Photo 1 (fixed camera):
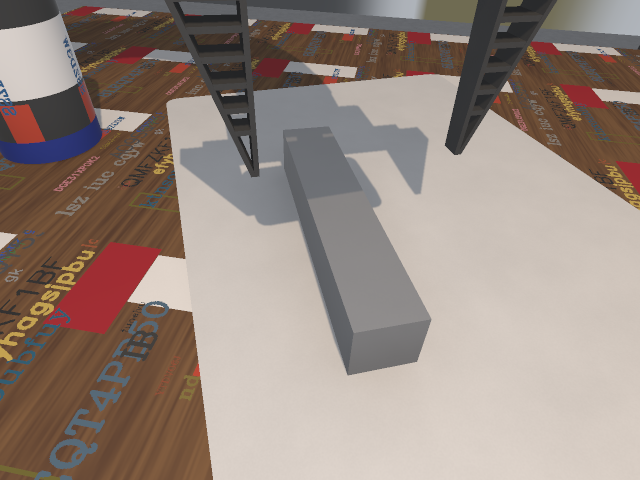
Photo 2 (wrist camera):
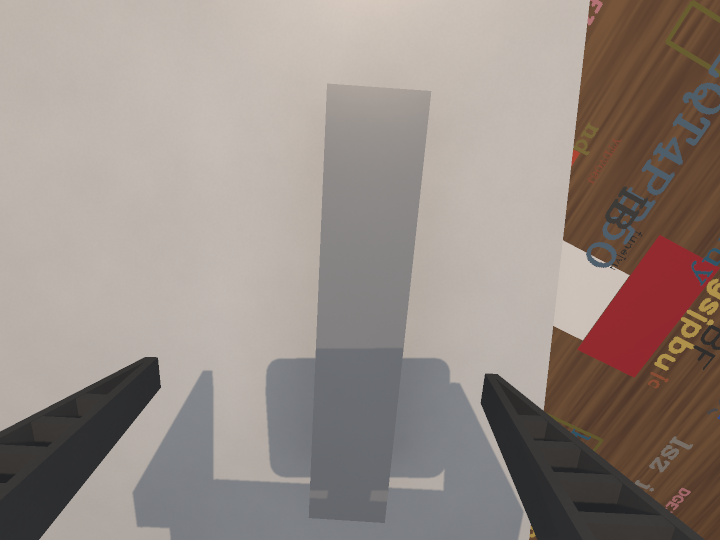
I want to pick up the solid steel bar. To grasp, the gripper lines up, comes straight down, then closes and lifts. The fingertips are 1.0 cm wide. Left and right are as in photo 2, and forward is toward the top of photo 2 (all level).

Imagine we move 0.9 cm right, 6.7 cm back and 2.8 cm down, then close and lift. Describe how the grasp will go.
It swings in the fingers, since they grip too far from its center of mass.
